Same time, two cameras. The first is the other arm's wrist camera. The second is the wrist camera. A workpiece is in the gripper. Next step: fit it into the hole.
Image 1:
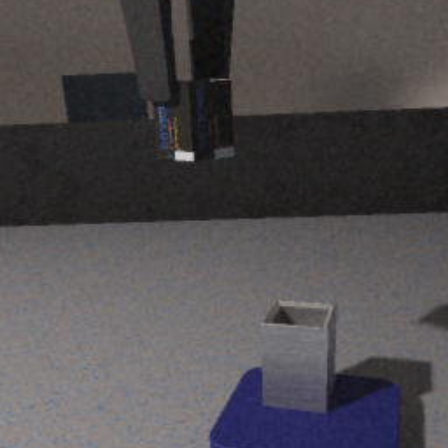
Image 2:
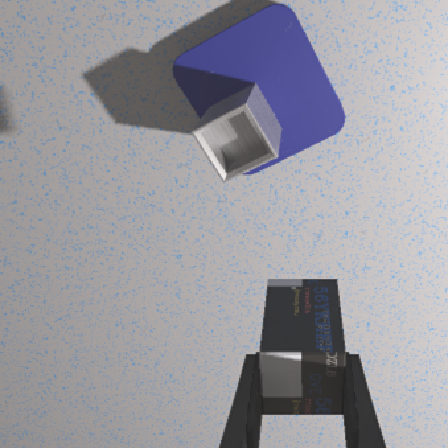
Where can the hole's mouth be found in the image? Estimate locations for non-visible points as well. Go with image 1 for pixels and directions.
[300, 313]
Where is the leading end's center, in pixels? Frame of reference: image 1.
[195, 157]
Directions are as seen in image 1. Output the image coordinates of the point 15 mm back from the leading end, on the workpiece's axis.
[193, 119]
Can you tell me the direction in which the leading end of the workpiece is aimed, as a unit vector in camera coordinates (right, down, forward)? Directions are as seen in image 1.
[0.04, 0.92, 0.39]
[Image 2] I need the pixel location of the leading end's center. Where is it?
[302, 305]
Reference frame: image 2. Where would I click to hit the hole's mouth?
[234, 144]
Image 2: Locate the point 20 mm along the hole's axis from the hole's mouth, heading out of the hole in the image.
[227, 161]
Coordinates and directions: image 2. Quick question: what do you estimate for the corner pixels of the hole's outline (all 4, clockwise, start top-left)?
[199, 134], [243, 112], [268, 154], [225, 175]
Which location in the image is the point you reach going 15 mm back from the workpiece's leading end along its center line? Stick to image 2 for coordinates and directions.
[302, 341]
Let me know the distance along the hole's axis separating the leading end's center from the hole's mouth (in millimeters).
73.5
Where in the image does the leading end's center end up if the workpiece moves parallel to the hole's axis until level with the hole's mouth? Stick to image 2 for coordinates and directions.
[302, 199]
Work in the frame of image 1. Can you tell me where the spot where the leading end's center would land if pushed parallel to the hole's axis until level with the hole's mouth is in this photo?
[206, 318]
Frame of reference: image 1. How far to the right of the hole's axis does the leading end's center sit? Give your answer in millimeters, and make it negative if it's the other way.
-44.1
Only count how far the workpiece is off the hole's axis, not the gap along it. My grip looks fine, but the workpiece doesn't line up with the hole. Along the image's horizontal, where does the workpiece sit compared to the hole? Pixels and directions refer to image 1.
To the left of it.
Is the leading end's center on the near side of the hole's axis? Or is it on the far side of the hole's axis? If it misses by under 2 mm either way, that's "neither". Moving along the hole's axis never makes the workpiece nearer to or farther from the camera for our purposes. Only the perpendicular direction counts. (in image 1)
Near side
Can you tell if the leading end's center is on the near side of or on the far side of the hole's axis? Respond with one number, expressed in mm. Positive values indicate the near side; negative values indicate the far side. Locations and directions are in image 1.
3.4
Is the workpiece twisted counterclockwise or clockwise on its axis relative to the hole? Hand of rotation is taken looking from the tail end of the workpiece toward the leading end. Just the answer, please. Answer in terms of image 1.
Clockwise
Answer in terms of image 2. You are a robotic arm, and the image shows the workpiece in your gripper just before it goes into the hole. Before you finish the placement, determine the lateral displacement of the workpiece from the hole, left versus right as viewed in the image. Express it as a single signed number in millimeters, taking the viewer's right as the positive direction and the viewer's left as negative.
+37.7 mm
